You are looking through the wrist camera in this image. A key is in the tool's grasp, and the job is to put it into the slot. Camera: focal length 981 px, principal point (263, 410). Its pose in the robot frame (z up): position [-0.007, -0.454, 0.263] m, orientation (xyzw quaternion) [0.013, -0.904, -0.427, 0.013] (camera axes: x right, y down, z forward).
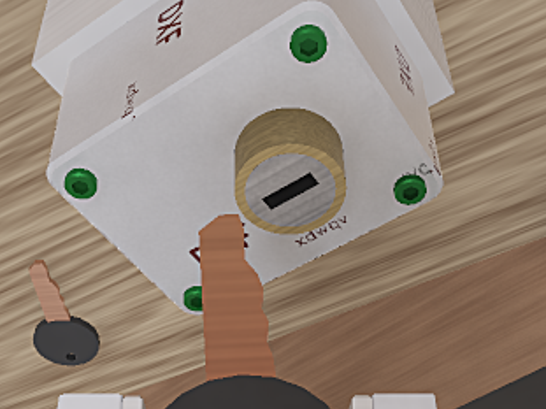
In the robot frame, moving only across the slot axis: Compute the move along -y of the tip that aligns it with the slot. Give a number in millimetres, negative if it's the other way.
-9.9
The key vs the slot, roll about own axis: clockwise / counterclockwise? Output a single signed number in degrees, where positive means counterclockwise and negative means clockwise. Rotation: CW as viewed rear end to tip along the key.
-35
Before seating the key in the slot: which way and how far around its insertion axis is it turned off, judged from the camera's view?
clockwise 35°
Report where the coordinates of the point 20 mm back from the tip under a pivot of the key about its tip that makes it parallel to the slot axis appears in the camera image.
(227, 320)
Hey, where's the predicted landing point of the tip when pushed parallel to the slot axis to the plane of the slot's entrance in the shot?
(230, 138)
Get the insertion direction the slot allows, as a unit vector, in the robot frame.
[0.00, 0.00, -1.00]
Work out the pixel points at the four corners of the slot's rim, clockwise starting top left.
(261, 198), (310, 172), (319, 183), (271, 209)
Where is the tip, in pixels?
(229, 220)
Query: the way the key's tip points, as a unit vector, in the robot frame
[0.07, -0.10, -0.99]
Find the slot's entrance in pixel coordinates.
(290, 191)
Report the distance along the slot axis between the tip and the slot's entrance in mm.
19.4 mm
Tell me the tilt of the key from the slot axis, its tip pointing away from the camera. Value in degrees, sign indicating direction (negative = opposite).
-6
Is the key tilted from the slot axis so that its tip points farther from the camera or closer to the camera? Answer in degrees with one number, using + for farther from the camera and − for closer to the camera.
-6
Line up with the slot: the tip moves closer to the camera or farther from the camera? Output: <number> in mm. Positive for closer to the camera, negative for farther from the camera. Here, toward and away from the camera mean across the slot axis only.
-10.3
